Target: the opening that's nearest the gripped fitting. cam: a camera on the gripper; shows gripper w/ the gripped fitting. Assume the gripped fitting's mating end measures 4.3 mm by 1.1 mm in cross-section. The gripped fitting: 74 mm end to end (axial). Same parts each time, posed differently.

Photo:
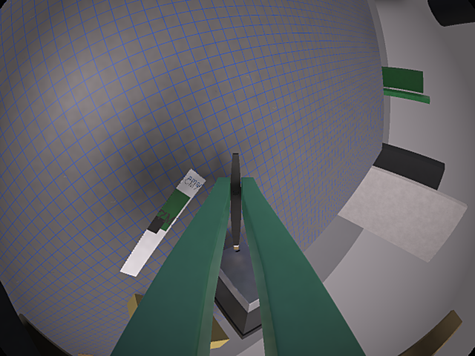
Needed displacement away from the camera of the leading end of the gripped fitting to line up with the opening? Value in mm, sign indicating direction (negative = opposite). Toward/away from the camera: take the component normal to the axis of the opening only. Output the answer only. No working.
2.1
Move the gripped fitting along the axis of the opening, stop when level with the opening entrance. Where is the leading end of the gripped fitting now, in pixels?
(236, 252)

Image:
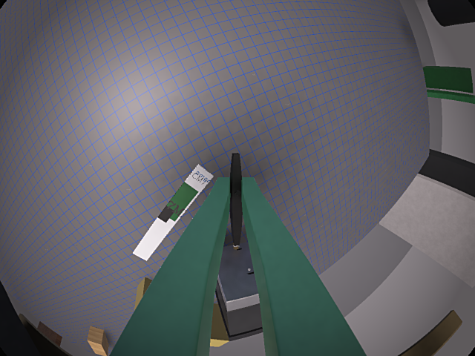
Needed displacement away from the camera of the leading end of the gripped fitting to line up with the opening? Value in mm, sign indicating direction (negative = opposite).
0.6
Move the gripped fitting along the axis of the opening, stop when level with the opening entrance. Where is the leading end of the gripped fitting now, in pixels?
(236, 249)

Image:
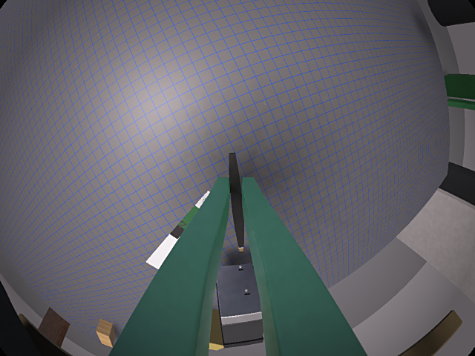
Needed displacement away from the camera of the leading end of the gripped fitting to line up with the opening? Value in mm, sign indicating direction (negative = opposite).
3.4
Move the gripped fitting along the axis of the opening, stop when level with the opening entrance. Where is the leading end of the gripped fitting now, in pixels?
(241, 272)

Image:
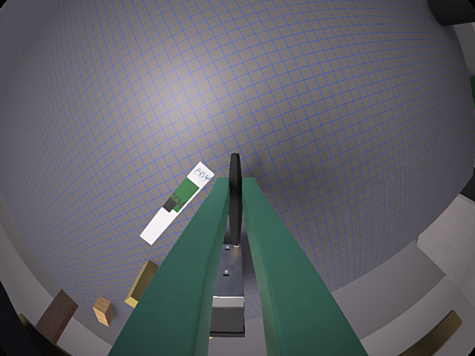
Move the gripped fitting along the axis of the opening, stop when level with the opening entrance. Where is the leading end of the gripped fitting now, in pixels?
(235, 249)
